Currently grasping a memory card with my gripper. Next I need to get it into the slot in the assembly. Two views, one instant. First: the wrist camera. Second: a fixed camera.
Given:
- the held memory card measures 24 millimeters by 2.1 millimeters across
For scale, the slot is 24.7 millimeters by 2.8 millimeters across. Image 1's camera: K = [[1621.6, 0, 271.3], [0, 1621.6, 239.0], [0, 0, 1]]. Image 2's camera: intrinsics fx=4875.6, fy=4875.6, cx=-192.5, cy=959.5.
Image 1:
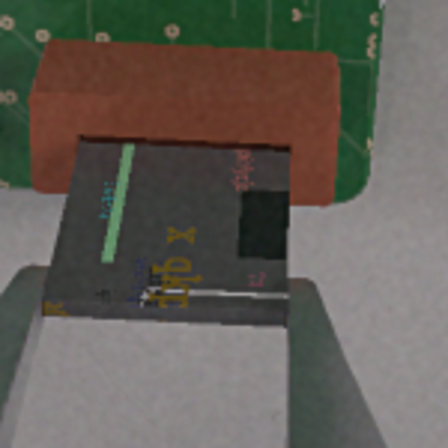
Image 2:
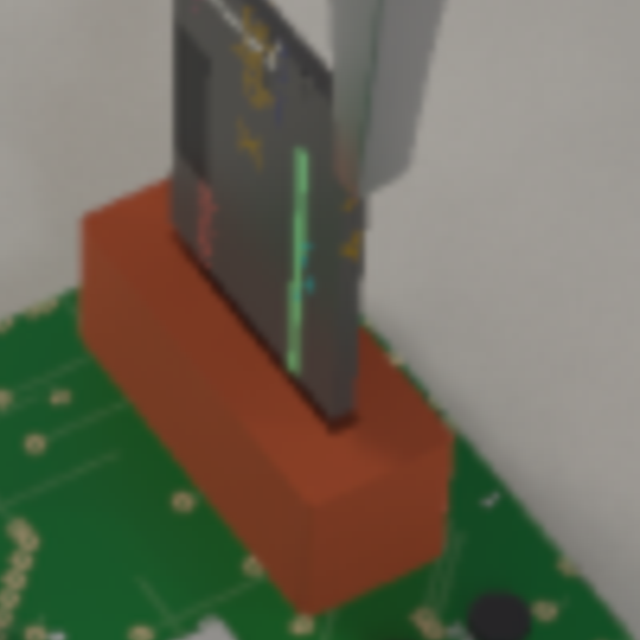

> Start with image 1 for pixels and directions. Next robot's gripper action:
It's lined up and straight, so guide it straight in.
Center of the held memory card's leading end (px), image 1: (185, 154)
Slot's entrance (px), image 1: (183, 150)
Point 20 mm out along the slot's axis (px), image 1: (171, 243)
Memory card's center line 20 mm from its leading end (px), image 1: (172, 248)
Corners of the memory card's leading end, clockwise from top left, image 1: (80, 141), (290, 151), (289, 167), (80, 157)
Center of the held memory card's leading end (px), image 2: (261, 315)
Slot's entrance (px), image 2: (263, 326)
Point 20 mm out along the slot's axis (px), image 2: (270, 147)
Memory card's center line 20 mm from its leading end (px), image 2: (268, 135)
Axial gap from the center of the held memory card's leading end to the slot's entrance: 1.1 mm
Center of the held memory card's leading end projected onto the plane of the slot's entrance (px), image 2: (260, 325)
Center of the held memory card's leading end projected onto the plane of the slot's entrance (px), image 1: (185, 149)
